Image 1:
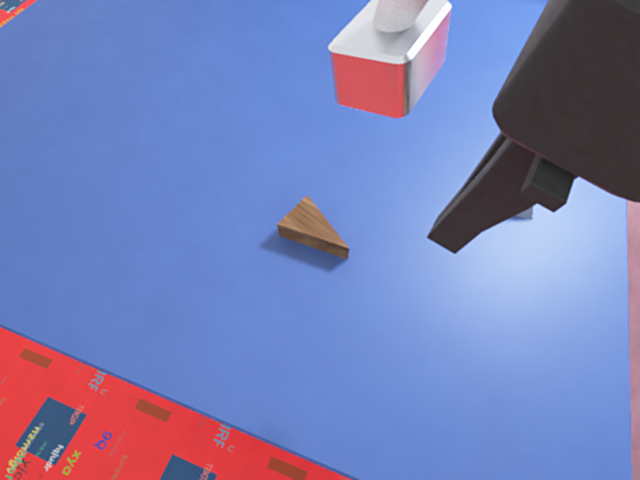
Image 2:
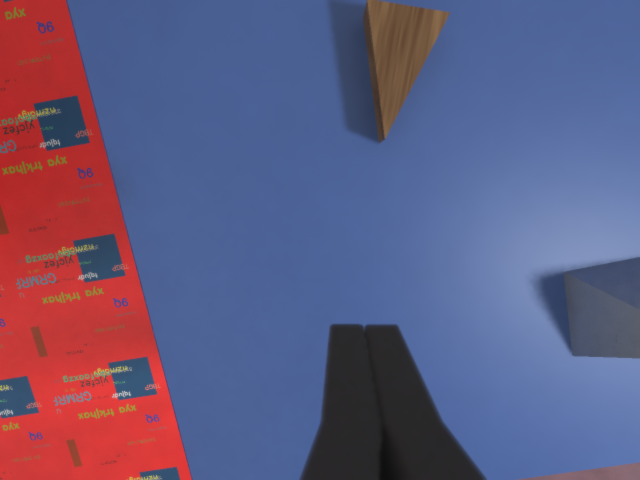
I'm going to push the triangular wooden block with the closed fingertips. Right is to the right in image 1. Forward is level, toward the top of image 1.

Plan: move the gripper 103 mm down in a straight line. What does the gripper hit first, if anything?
Nothing
